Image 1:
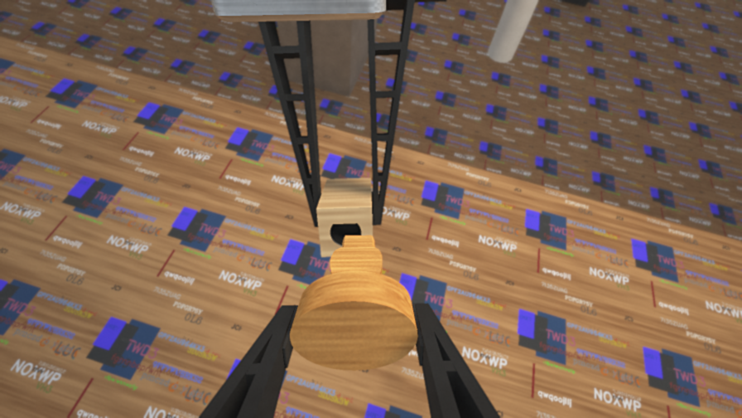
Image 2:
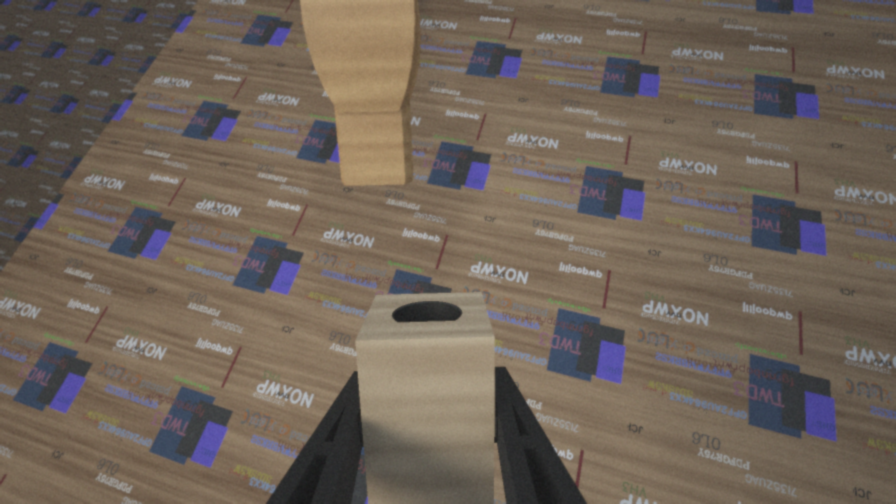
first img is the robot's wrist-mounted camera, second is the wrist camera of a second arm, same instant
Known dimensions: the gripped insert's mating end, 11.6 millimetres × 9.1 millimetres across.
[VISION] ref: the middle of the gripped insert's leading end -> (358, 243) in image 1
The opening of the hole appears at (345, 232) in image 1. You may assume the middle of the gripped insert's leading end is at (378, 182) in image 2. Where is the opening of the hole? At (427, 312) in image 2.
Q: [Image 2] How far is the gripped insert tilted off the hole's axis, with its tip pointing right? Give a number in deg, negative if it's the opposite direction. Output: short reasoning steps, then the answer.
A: Tip at (378, 182)
20 mm back along its center line: (368, 47)
If it were straight, that would be at (370, 49)
The difference has a component of 1.1 px left
At about 6.73 px/mm, that's 1.1 / 6.73 = 0.2 mm
Its tail end leans asin(0.2 / 20) = 1° that way, so its tip points right
=> 1

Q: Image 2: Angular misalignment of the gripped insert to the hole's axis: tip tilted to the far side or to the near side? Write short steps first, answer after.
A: Tip at (378, 182)
20 mm back along its center line: (368, 47)
If it were straight, that would be at (370, 49)
The difference has a component of 1.8 px to the near side
At about 1.65 px/mm, that's 1.8 / 1.65 = 1.1 mm
Its tail end leans asin(1.1 / 20) = 3° that way, so its tip points to the far side
=> far side

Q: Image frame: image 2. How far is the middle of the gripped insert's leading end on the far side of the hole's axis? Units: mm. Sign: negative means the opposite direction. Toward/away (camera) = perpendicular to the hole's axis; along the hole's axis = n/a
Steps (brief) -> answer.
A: Image 2: tip at (378, 182), hole at (427, 312)
Image 1: tip at (358, 243), hole at (345, 232)
Let g be the gap along the axis, d the offset away from image 2's camera, and s the offset to the right in image 2
s ≈ -7.5 mm
In image 2 it looks 21.3 mm out along the axis: 0.93 g + 0.36 d + 0.02 s = 21.3
In image 1 it looks 3.2 mm out along the axis: 0.45 g + 0.86 d + 0.24 s = 3.2
Solving: g = 26.1 mm, d = -7.8 mm
=> -7.8

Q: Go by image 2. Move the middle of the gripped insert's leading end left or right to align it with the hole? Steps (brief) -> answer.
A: Tip at (378, 182), hole at (427, 312)
Gap along the axis ≈ 26.1 mm
Pushed straight in, it lands at (387, 332)
Its miss has a component of 40.5 px left
Scale that way ≈ 5.39 px/mm
Offset = 40.5 / 5.39 = 7.5 mm
=> right
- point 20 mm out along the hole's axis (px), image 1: (342, 256)
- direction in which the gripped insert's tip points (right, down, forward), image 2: [0.03, 0.96, 0.28]
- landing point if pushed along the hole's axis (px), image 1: (360, 214)
